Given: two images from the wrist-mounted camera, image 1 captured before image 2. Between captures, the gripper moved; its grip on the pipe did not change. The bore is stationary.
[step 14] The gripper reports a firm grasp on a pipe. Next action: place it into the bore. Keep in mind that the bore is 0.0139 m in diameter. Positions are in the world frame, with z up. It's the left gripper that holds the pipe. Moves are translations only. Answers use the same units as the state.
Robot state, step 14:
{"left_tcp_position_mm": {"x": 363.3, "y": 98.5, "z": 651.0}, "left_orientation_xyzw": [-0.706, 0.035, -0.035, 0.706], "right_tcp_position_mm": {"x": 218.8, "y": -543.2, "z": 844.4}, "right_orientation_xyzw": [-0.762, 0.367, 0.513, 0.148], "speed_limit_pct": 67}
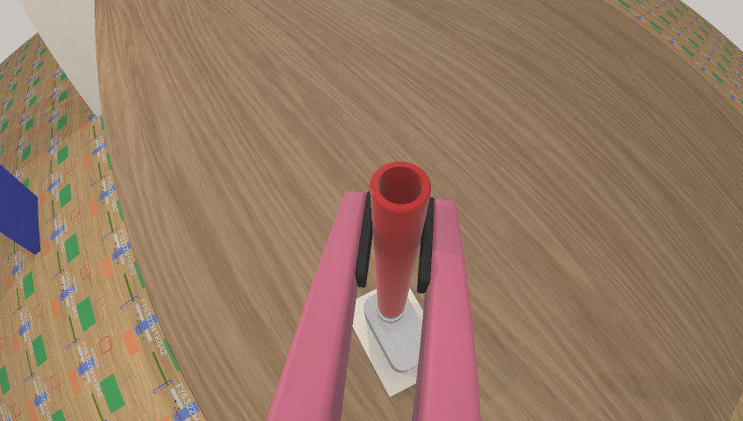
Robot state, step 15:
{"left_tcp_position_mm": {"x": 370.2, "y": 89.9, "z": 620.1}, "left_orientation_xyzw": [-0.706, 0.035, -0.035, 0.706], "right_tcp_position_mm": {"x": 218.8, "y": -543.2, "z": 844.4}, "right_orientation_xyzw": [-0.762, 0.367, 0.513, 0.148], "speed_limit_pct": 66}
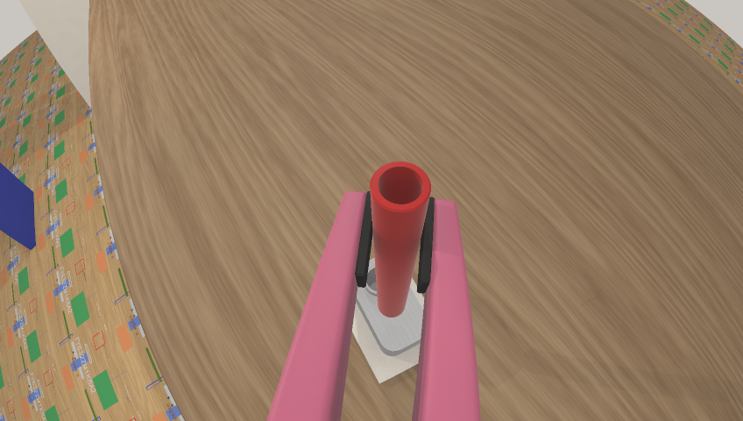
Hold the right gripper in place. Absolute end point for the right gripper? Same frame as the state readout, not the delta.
{"x": 218.8, "y": -543.2, "z": 844.4}
